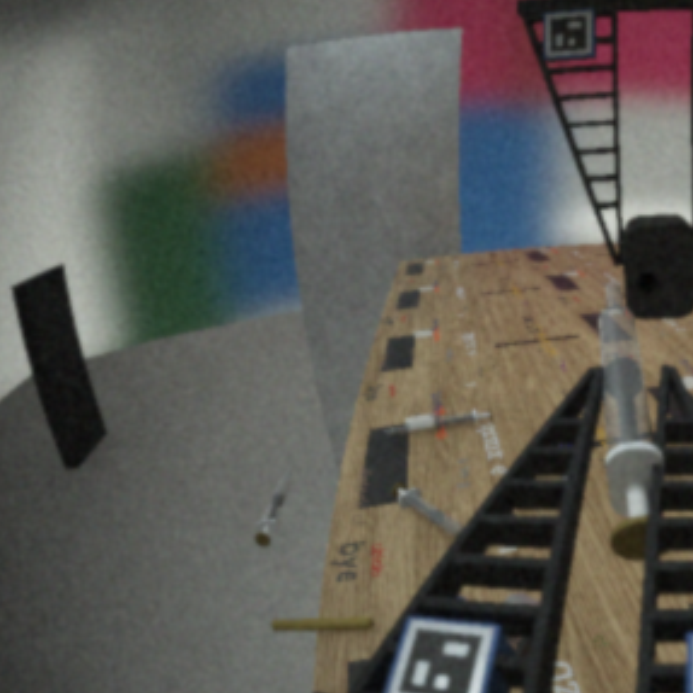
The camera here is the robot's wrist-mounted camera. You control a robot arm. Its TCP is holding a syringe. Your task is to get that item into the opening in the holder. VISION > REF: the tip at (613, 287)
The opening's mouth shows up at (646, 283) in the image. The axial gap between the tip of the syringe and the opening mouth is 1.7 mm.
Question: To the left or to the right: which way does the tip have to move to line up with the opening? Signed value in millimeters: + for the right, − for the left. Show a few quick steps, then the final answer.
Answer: Tip at (613, 287), opening at (646, 283)
Gap along the axis ≈ 1.7 mm
Pushed straight in, it lands at (613, 286)
Its miss has a component of 33.1 px to the left
Scale that way ≈ 2.98 px/mm
Offset = 33.1 / 2.98 = 11.1 mm
Answer: 11.1

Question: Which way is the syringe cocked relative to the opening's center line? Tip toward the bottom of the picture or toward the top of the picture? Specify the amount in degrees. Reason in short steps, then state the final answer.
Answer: Tip at (613, 287)
50 mm back along its center line: (622, 375)
If it were straight, that would be at (608, 338)
The difference has a component of 39.4 px toward the bottom of the picture
At about 3.65 px/mm, that's 39.4 / 3.65 = 10.8 mm
Its tail end leans asin(10.8 / 50) = 12° that way, so its tip points toward the top of the picture
Answer: Up, 12°

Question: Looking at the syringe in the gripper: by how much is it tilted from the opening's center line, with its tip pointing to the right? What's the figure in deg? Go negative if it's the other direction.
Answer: -3
